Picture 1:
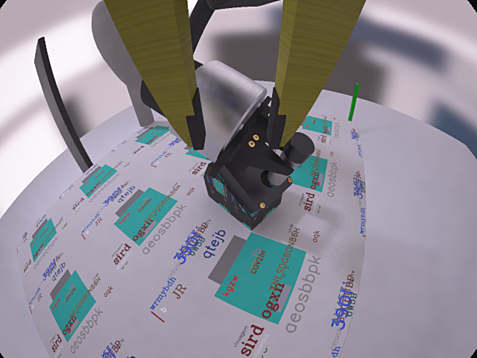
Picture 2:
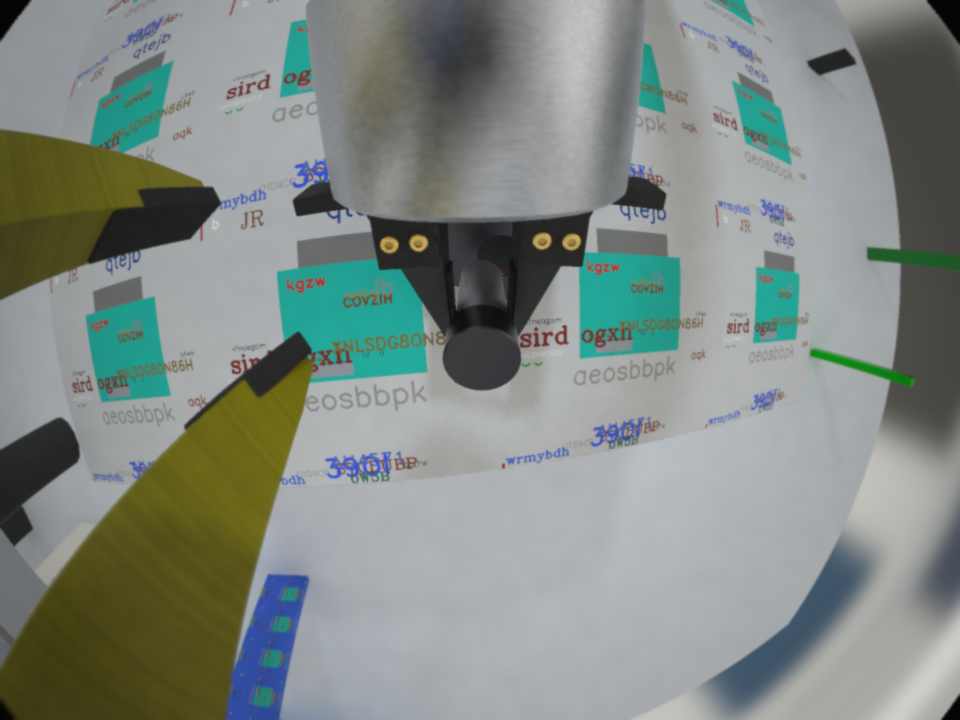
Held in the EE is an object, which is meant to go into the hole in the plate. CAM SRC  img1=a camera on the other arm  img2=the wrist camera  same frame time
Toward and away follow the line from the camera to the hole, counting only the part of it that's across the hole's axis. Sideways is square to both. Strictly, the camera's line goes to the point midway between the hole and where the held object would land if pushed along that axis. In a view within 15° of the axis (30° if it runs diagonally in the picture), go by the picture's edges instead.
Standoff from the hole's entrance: 22 mm
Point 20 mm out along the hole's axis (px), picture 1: (277, 171)
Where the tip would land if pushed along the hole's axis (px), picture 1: (266, 184)
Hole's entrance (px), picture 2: (500, 256)
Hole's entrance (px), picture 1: (269, 178)
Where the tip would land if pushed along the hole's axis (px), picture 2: (480, 256)
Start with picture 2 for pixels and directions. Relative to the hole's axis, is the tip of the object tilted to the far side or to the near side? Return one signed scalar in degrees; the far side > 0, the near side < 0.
9
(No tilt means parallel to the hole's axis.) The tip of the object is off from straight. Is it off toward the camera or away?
away
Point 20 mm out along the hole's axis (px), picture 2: (503, 276)
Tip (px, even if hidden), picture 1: (275, 178)
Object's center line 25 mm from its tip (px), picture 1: (284, 166)
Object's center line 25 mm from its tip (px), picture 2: (481, 303)
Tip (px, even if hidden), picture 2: (481, 278)
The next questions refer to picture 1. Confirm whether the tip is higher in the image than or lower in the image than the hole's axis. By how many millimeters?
Lower, 4 mm
